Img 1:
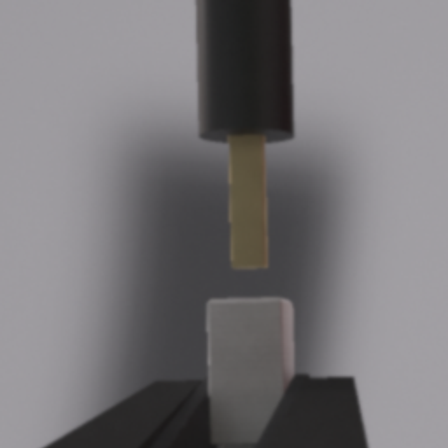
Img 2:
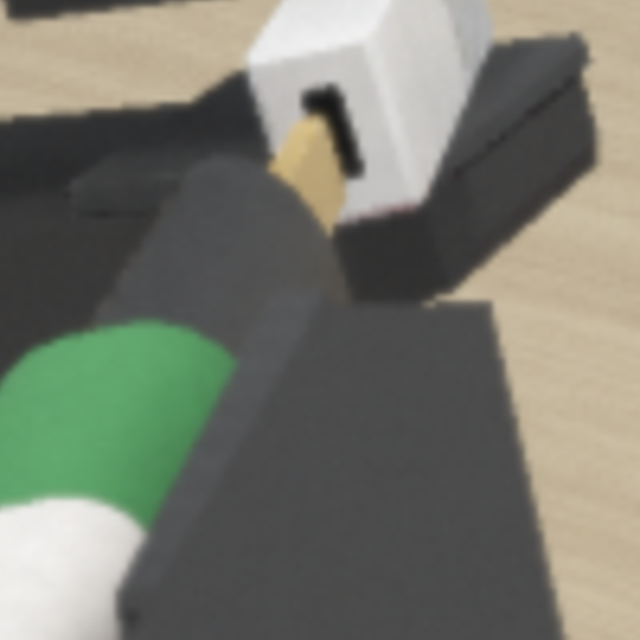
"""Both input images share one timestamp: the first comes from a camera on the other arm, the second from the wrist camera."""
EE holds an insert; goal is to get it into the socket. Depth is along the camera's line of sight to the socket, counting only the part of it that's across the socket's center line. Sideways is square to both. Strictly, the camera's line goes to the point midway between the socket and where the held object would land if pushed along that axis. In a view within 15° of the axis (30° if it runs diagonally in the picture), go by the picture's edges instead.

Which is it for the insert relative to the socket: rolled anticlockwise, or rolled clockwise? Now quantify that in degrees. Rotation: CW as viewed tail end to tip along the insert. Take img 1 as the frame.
0°
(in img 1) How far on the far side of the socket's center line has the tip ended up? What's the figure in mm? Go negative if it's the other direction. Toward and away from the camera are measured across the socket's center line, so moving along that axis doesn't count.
0
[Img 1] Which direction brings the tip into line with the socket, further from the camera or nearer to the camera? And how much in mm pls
0 mm
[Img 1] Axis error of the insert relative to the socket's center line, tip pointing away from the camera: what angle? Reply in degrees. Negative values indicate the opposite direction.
0
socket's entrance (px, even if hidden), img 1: (250, 299)
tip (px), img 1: (249, 267)
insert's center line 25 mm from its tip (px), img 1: (244, 24)
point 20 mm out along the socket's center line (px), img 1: (245, 104)
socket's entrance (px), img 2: (332, 133)
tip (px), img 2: (321, 159)
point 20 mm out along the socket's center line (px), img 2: (230, 324)
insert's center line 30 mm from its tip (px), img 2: (153, 488)
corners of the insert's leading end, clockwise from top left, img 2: (292, 120), (323, 113), (349, 198), (319, 205)
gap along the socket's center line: 3 mm
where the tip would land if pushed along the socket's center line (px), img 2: (335, 132)
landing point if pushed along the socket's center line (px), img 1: (250, 300)
